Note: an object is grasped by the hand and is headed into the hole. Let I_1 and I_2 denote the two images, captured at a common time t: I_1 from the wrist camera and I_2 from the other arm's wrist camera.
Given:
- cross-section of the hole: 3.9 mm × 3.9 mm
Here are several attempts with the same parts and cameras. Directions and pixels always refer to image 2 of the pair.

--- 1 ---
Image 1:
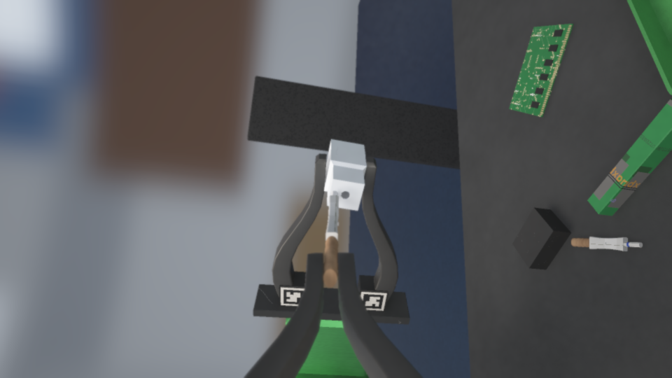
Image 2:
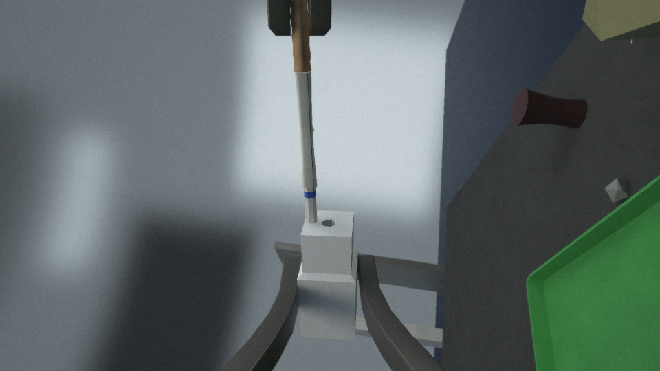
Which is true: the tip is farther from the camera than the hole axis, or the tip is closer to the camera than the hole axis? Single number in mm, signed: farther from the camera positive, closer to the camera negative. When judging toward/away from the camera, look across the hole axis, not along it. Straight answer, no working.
+1
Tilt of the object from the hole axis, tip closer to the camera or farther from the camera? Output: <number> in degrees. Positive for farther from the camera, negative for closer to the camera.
-7
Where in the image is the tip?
(311, 221)
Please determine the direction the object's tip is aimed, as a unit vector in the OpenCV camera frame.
[0.04, 0.94, 0.34]

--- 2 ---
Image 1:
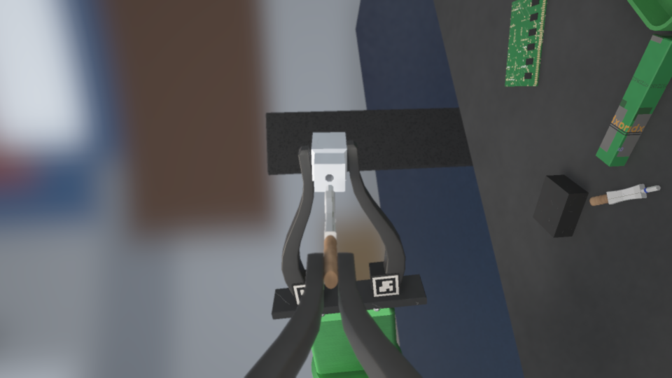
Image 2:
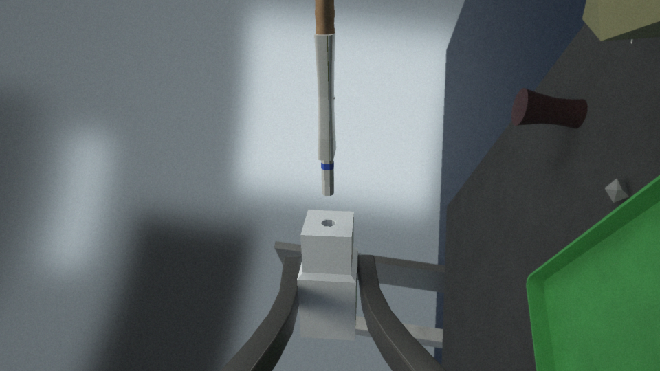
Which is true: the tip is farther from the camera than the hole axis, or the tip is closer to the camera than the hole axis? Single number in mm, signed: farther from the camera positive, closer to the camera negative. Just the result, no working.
0
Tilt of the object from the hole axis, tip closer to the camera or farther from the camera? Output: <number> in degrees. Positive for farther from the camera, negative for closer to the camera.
0
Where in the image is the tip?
(328, 193)
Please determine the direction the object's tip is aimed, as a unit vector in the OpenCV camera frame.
[0.01, 0.89, 0.45]

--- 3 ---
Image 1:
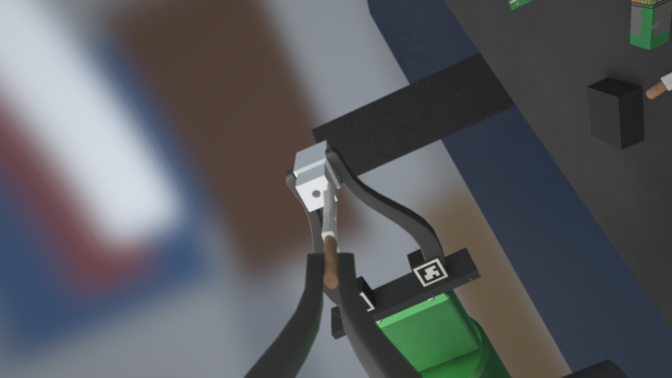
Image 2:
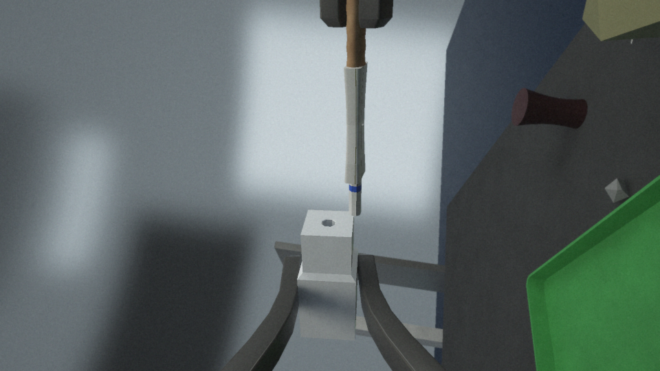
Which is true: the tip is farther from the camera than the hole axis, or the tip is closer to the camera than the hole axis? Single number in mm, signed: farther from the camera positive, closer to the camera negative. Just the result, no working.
+2
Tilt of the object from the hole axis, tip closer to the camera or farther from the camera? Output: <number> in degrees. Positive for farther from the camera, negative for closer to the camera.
+1
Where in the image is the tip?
(355, 213)
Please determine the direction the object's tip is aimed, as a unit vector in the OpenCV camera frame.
[0.02, 0.89, 0.46]

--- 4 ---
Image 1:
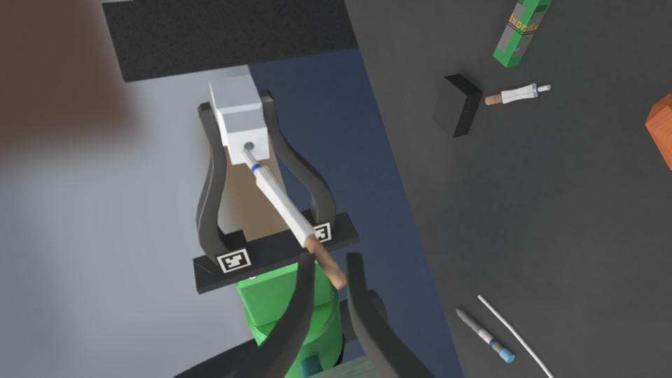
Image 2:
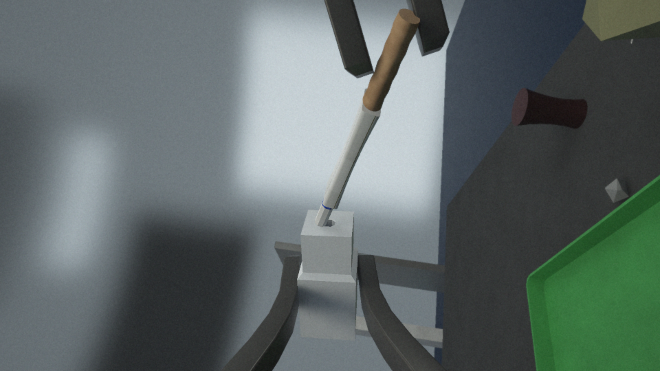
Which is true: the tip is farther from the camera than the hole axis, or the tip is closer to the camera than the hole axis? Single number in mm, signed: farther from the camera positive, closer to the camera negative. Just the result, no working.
-1
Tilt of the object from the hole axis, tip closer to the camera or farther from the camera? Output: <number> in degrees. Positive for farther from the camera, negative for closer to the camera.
+19
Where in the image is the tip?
(320, 222)
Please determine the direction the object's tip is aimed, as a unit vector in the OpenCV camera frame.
[-0.29, 0.67, 0.68]

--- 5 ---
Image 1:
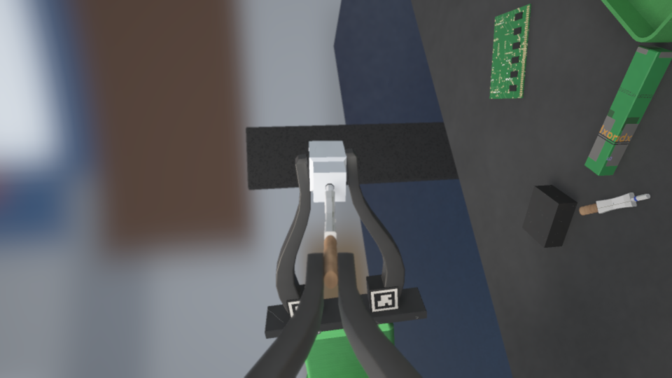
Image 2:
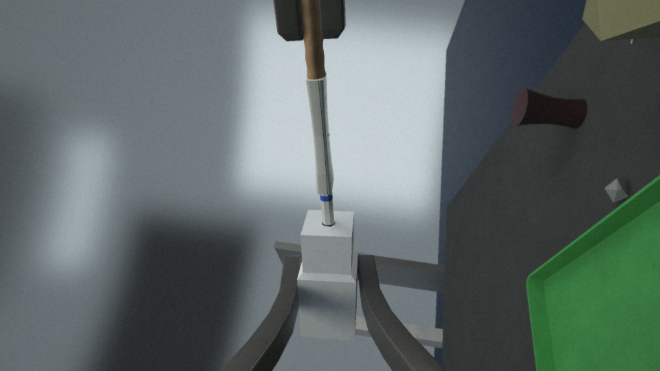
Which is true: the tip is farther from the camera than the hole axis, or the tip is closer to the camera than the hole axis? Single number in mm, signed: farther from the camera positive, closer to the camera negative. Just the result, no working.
0
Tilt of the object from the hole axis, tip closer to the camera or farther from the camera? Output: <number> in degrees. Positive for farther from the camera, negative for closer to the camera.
+2
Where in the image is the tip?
(328, 221)
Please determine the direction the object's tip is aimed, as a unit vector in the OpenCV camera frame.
[0.07, 0.88, 0.48]

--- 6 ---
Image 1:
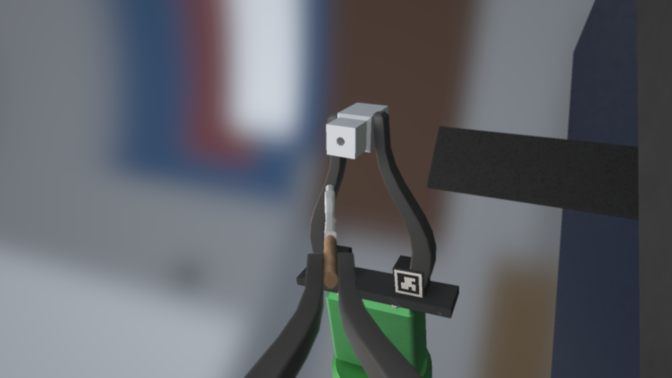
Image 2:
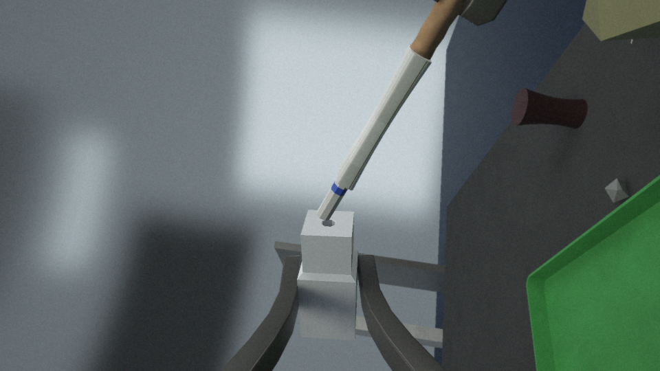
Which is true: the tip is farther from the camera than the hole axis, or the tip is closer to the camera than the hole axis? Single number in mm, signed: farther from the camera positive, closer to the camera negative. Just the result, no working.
-18
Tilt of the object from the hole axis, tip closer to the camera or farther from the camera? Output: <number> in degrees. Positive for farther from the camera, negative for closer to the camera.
+6
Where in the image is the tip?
(323, 215)
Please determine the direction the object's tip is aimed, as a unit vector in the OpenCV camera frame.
[-0.44, 0.76, 0.48]
